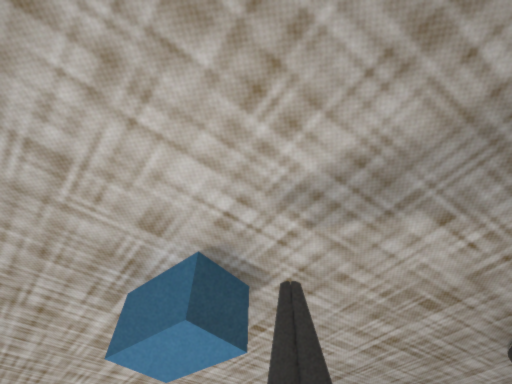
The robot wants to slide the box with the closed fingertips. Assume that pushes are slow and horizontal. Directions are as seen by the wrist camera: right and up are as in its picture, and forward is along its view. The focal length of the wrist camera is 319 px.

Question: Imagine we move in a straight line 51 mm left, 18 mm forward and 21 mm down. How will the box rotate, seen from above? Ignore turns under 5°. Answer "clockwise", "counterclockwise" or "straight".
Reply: counterclockwise
